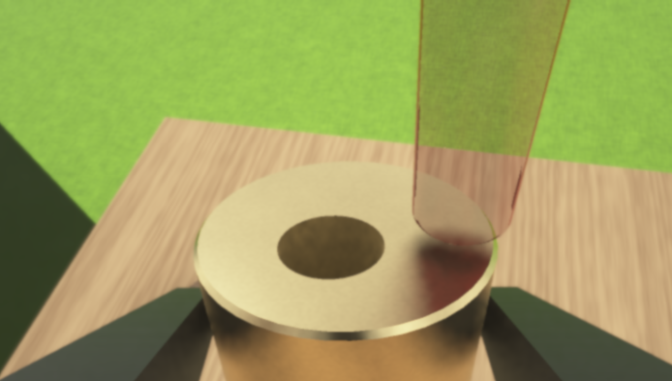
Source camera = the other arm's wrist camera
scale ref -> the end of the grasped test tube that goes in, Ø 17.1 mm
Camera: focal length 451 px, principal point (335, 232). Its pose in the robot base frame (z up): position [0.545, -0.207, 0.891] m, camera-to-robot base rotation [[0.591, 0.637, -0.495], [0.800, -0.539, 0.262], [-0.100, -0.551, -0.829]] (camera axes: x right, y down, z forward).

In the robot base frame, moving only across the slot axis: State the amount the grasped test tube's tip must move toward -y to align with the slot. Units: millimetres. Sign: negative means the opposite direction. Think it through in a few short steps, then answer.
Move to the right ≈ -22.4 mm, along [0.68, 0.73, -0.02]
Move away from the viewer ≈ -6.4 mm, along [-0.68, 0.63, -0.37]
y: -22.4 × 0.73 + -6.4 × 0.63 = -20.4 mm
Answer: 20.4
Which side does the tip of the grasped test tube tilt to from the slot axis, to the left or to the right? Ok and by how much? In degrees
Right, 2°
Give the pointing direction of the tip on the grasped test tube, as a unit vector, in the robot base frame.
[0.14, -0.11, -0.98]
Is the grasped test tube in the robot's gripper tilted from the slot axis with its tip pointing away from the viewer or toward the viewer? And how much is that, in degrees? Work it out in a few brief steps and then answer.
If it were straight, the grasped test tube would be seen about 59° from end-on
It's seen about 46° from end-on
Its rear end leans 59 - 46 = 13° toward the viewer, so its tip points away from the viewer
Answer: Away, 13°
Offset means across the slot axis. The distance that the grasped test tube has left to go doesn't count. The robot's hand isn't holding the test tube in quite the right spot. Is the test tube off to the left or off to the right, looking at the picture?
It's off to the right.
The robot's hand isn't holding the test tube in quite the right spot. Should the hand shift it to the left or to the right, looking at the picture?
It should shift it to the left.
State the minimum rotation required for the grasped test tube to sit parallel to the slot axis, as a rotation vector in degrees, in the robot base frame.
[-9, -8, 0]
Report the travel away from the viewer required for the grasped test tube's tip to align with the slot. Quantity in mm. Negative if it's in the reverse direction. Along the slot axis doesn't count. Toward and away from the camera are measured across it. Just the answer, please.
-6.4
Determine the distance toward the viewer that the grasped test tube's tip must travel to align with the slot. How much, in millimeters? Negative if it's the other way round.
6.4
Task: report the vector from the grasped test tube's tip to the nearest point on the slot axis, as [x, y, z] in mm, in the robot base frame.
[-11.0, -20.3, 2.8]
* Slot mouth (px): (330, 244)
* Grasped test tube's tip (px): (460, 213)
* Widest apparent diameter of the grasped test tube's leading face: 90 px
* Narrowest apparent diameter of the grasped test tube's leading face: 60 px
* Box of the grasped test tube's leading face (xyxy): [416, 184, 505, 245]
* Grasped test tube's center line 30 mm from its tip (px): (485, 45)
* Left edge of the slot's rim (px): (278, 241)
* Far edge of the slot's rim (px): (338, 215)
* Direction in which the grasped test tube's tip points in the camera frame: [0.09, 0.69, 0.72]
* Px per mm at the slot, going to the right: 5.6
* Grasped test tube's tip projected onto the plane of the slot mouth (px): (457, 230)
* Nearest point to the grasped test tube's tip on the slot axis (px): (330, 226)
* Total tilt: 12°
